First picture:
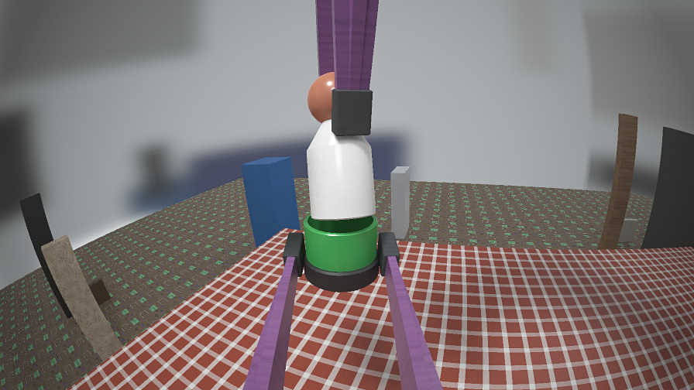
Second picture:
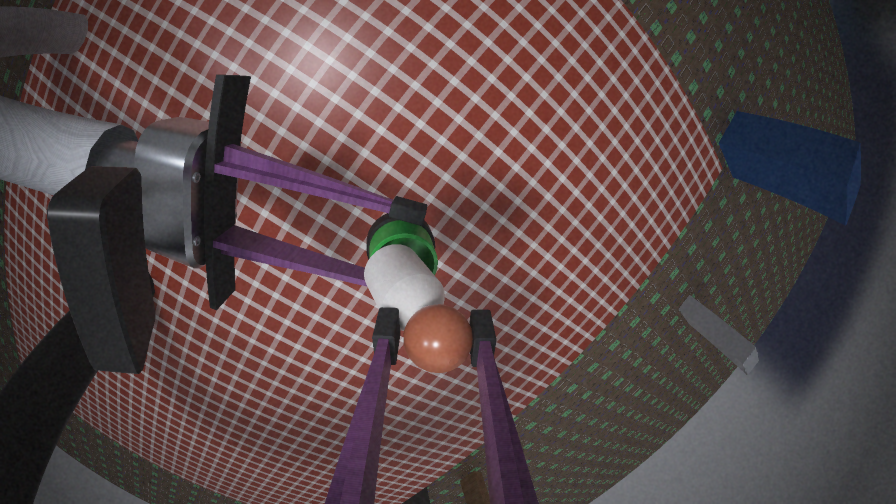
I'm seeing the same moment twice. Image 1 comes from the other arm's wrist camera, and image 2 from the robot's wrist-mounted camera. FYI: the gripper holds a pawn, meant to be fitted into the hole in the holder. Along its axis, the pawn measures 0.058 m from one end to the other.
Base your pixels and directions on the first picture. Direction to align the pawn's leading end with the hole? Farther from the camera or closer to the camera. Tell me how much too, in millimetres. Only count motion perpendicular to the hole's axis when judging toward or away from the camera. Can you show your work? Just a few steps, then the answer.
The first picture: leading end at (343, 215), hole at (340, 219)
The second picture: leading end at (392, 270), hole at (403, 265)
Let g be the gap along the axis, d the offset away from the first picture's camera, and s the offset to the right in the first picture
s ≈ 1.3 mm
In the first picture it looks 1.3 mm out along the axis: 0.93 g + 0.37 d = 1.3
In the second picture it looks -5.3 mm across the axis (right is positive): 0.93 d - 0.37 s = -5.3
Solving: g = 3.5 mm, d = -5.2 mm
=> farther, 5.2 mm
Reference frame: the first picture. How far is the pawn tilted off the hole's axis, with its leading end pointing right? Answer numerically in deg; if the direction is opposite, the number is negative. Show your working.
Leading end at (343, 215)
50 mm back along its center line: (334, 92)
If it were straight, that would be at (341, 84)
The difference has a component of 7.1 px left
At about 2.62 px/mm, that's 7.1 / 2.62 = 2.7 mm
Its tail end leans asin(2.7 / 50) = 3° that way, so its leading end points right
=> +3
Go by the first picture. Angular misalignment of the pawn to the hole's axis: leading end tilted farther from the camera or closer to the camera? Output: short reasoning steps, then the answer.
If it were straight, the pawn would be seen about 69° from end-on
It's seen about 84° from end-on
Its tail end leans 84 - 69 = 15° farther from the camera, so its leading end points closer to the camera
=> closer
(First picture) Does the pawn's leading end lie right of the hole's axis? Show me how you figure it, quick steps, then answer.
Leading end at (343, 215), hole at (340, 219)
Gap along the axis ≈ 3.5 mm
Pushed straight in, it lands at (343, 224)
Its miss has a component of 3.2 px right
Scale that way ≈ 2.46 px/mm
Offset = 3.2 / 2.46 = 1.3 mm
=> yes
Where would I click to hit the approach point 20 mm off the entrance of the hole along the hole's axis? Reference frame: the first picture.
(339, 171)
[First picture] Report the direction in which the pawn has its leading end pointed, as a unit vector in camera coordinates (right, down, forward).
[0.07, 1.00, 0.03]
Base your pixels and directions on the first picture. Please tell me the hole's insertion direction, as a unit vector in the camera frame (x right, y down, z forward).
[0.01, 0.96, 0.29]
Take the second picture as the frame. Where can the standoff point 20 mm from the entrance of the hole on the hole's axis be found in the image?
(408, 290)
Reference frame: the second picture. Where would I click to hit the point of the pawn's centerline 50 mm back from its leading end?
(442, 344)
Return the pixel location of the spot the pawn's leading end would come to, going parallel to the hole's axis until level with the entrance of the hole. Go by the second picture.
(391, 266)
